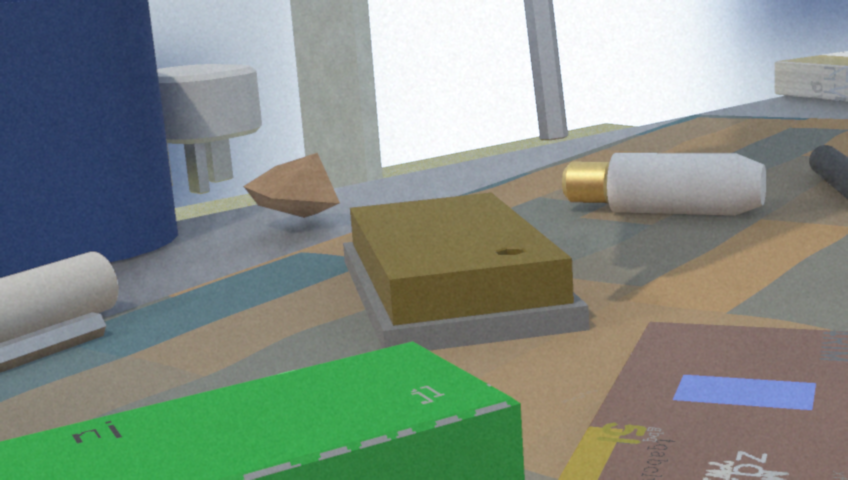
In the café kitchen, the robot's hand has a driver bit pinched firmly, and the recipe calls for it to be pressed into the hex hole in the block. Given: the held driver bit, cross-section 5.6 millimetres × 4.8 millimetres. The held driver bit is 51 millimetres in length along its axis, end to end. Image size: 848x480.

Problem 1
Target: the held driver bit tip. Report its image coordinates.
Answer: (554, 138)
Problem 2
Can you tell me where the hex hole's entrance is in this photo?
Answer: (510, 251)
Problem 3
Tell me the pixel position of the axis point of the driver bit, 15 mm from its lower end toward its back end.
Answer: (544, 58)
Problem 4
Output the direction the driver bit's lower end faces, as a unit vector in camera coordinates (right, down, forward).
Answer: [0.13, 0.98, 0.17]
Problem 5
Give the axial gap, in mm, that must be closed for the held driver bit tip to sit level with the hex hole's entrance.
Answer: 23 mm
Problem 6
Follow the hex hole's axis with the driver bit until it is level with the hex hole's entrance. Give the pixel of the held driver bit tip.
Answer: (559, 258)
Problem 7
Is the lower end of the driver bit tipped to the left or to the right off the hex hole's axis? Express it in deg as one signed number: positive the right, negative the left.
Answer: +4
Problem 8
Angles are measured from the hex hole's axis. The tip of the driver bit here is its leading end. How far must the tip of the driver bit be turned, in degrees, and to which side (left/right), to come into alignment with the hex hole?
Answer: 4 degrees, left
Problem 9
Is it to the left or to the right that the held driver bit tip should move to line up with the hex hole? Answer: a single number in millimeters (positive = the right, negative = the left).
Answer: -9
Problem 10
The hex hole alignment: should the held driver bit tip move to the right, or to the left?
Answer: left
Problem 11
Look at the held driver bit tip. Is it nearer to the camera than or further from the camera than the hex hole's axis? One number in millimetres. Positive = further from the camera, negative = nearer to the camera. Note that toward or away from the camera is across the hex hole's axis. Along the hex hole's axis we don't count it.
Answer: -8
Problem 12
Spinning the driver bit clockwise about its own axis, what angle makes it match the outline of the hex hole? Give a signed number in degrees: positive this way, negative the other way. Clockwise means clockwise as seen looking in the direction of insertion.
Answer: +24
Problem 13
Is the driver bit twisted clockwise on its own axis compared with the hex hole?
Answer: no
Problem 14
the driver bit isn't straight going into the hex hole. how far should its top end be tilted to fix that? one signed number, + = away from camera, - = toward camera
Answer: -4°
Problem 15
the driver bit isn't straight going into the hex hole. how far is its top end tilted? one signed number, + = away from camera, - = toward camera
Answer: +4°
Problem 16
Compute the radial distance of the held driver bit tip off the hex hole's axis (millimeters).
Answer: 12 mm
